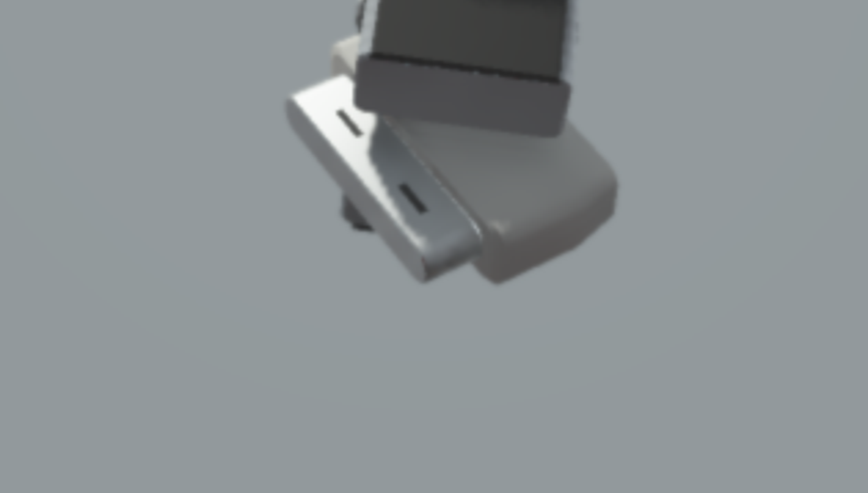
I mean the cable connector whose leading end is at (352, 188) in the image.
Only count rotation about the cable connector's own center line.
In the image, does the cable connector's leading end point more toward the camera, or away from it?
Toward
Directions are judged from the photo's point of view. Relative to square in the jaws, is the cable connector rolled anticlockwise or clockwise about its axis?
Anticlockwise
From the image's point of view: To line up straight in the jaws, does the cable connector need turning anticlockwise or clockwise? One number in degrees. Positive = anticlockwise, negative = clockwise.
-6
